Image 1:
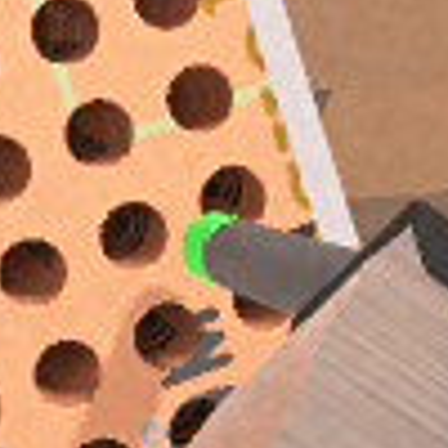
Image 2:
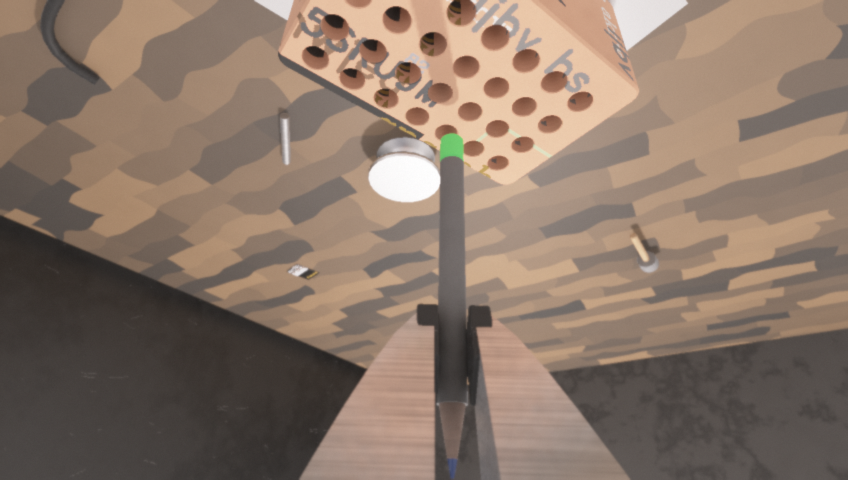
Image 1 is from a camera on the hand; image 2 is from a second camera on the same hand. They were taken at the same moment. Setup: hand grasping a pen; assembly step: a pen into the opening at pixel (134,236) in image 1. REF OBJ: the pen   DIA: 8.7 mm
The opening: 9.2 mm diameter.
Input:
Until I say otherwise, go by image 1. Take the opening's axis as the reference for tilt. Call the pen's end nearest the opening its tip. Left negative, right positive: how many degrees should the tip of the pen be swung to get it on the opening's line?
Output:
1.6°

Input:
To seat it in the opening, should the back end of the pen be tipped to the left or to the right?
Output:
left

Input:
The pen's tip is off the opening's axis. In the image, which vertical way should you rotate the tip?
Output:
Up

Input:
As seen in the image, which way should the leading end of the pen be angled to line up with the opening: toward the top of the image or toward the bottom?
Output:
top

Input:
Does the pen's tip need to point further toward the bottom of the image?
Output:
No

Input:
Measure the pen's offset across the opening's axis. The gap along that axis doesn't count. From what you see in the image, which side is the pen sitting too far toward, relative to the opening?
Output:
The right

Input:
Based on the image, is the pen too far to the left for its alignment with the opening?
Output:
No

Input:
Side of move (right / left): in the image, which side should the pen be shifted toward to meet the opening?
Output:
Left
